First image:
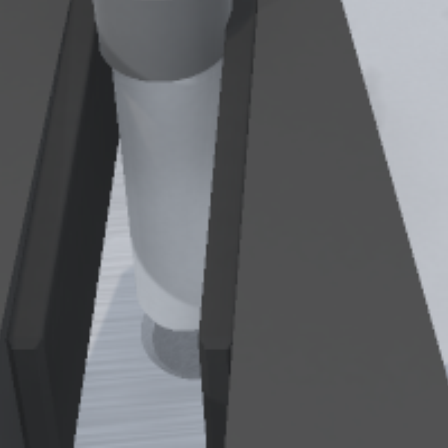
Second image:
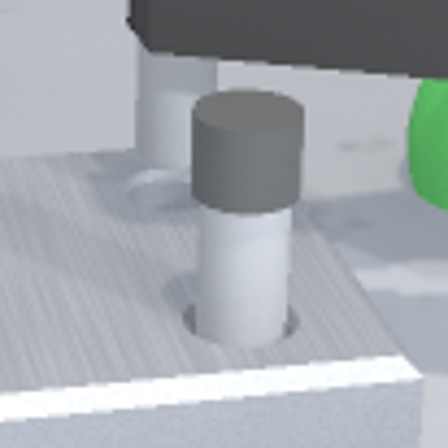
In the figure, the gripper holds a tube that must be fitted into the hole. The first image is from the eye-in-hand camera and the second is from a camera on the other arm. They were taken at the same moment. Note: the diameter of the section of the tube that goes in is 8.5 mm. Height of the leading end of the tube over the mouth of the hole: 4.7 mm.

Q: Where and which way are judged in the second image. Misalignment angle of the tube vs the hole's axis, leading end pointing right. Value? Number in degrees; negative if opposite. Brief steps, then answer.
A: Leading end at (174, 154)
10 mm back along its center line: (177, 66)
If it were straight, that would be at (176, 66)
The difference has a component of 0.9 px right
At about 9.62 px/mm, that's 0.9 / 9.62 = 0.1 mm
Its top leans asin(0.1 / 10) = 1° that way, so its leading end points left
Answer: -1
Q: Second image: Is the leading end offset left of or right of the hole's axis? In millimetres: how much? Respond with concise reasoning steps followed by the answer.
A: Leading end at (174, 154), hole at (169, 189)
Gap along the axis ≈ 4.7 mm
Pushed straight in, it lands at (174, 194)
Its miss has a component of 4.3 px right
Scale that way ≈ 9.34 px/mm
Offset = 4.3 / 9.34 = 0.5 mm
Answer: Right, 0.5 mm
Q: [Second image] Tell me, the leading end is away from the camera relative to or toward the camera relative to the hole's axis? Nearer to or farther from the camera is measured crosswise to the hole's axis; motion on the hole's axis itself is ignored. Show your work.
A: The second image: leading end at (174, 154), hole at (169, 189)
The first image: leading end at (187, 293), hole at (204, 326)
Let g be the gap along the axis, d the offset away from the second image's camera, and s the offset to the right in the second image
s ≈ 0.5 mm
In the second image it looks 3.7 mm out along the axis: 0.91 g + 0.41 d = 3.7
In the first image it looks -1.3 mm across the axis (right is positive): 0.97 d - 0.26 s = -1.3
Solving: g = 4.6 mm, d = -1.2 mm
Answer: Toward
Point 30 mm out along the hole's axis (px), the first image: (186, 73)
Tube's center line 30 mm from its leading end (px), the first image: (165, 33)
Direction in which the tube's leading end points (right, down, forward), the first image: [0.00, 0.82, 0.57]
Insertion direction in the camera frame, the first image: [0.00, 0.83, 0.56]
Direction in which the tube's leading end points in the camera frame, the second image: [-0.03, 0.91, 0.41]
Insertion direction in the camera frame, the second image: [-0.02, 0.91, 0.41]
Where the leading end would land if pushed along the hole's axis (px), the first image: (190, 329)
